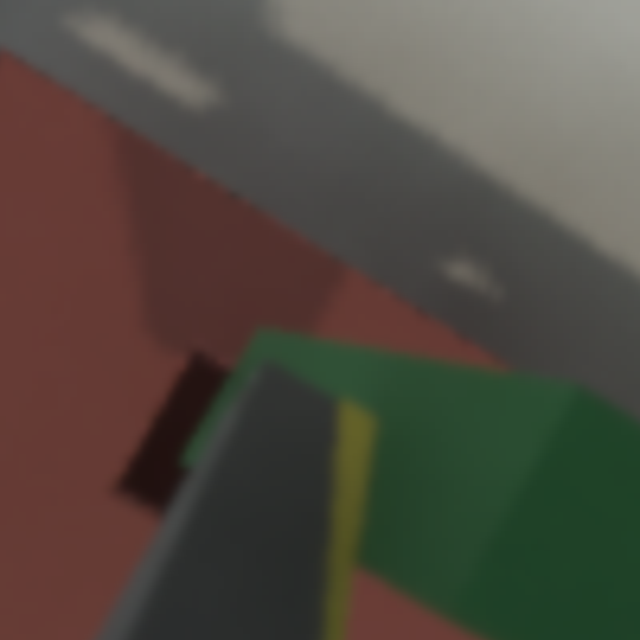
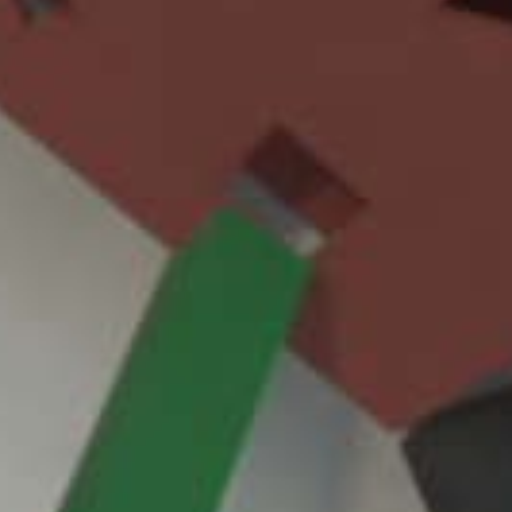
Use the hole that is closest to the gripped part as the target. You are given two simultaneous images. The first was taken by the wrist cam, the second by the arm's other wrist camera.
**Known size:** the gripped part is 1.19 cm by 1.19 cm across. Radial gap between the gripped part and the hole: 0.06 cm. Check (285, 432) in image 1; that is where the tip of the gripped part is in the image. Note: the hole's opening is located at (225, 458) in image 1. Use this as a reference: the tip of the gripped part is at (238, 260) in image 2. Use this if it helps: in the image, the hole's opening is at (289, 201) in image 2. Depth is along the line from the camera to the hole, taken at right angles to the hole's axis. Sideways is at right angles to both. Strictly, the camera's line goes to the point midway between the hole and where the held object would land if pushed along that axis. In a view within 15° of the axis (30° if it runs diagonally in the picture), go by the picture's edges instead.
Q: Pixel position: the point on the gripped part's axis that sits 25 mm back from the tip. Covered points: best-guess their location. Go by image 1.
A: (355, 460)
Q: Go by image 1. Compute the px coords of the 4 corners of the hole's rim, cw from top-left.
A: (197, 347), (332, 427), (252, 566), (114, 490)
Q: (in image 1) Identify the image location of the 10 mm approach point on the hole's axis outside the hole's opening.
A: (257, 475)
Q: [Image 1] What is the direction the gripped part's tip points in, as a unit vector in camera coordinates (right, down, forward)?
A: [-0.28, -0.11, 0.95]
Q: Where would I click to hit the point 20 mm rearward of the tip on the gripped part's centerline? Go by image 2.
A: (182, 396)
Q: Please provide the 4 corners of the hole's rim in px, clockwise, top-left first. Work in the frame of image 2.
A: (277, 127), (368, 207), (299, 267), (213, 194)
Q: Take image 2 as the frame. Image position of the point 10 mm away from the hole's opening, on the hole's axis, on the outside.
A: (257, 259)
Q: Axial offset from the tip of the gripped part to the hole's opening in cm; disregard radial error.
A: 0.8 cm
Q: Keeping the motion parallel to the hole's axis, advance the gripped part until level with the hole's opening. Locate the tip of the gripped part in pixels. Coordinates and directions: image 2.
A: (263, 215)
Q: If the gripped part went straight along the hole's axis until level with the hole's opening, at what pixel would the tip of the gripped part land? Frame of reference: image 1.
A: (259, 420)
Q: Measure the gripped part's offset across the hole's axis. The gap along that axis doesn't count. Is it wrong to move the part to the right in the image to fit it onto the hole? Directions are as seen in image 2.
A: No
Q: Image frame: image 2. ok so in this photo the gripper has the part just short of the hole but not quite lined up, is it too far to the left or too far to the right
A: too far to the left
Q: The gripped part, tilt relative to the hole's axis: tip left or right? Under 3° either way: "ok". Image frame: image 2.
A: left
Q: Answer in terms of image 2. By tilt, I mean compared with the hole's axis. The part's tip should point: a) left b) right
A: b
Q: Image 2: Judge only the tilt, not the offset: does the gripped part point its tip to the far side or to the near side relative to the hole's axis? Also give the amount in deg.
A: 1.3° to the near side
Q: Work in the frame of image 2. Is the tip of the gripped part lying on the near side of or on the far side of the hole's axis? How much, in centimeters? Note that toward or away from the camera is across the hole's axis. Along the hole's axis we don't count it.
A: 0.4 cm to the far side
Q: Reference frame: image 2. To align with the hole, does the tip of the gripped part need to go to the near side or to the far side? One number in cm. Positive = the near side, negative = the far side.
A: 0.4
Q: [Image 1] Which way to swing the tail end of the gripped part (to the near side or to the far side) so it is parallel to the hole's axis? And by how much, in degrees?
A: 5.7° to the far side
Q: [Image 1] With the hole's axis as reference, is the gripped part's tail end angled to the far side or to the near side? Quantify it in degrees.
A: 5.7° to the near side
